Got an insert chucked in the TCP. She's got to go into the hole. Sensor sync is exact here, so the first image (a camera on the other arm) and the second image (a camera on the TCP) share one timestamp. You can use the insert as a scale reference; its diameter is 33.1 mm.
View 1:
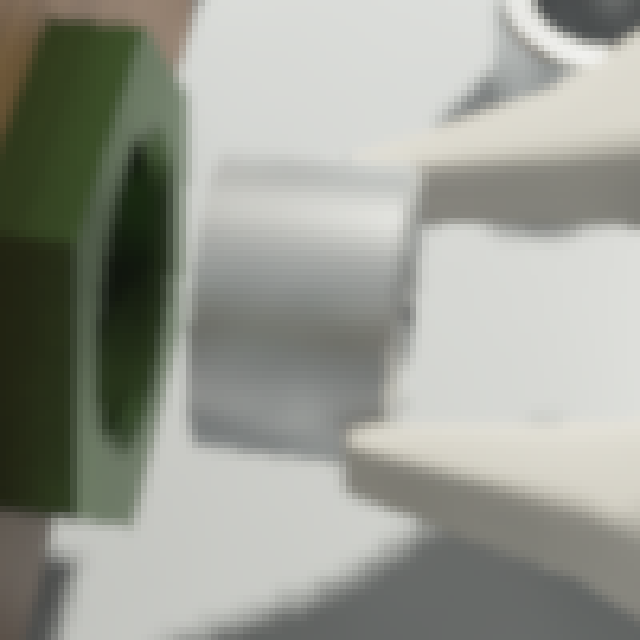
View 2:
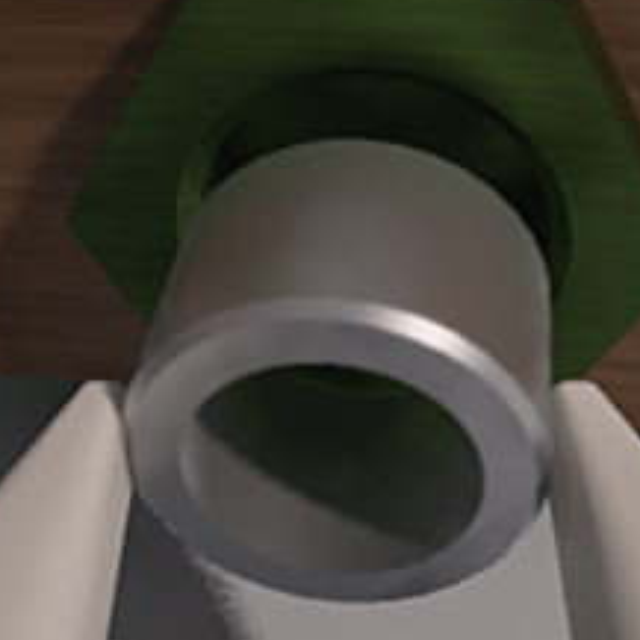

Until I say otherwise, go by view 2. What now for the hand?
It's lined up and straight, so slide it straight in.
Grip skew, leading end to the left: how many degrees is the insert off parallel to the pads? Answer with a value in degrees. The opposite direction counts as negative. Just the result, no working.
-6.7
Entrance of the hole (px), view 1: [137, 290]
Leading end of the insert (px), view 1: [214, 298]
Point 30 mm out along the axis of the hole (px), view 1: [408, 319]
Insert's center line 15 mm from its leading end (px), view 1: [350, 312]
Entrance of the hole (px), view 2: [371, 243]
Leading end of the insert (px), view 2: [361, 300]
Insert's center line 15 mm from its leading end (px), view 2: [341, 419]
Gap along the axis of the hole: 0.87 cm
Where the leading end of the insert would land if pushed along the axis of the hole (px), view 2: [371, 242]
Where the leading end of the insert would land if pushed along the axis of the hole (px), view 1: [137, 290]
